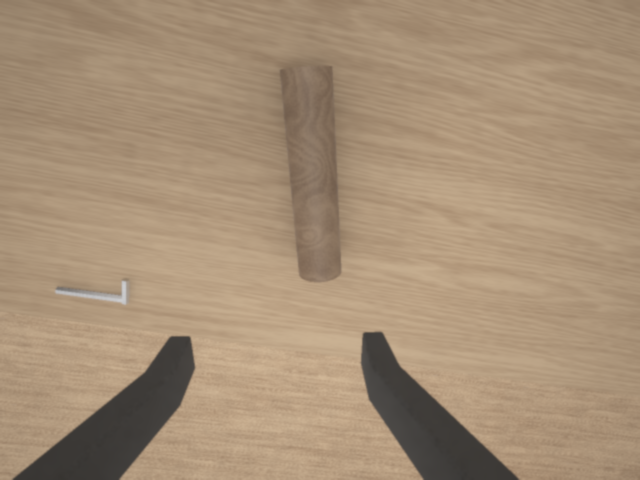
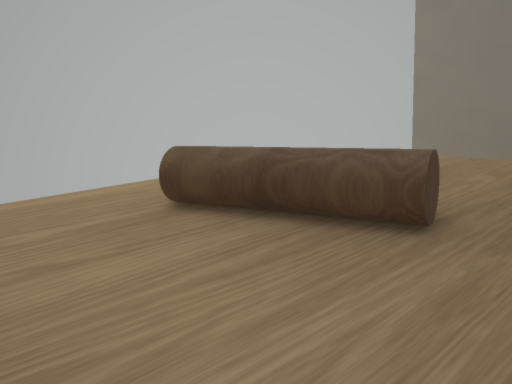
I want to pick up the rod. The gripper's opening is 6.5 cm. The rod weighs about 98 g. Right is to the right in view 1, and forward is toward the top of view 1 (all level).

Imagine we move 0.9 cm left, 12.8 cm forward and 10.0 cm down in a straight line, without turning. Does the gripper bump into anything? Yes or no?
No
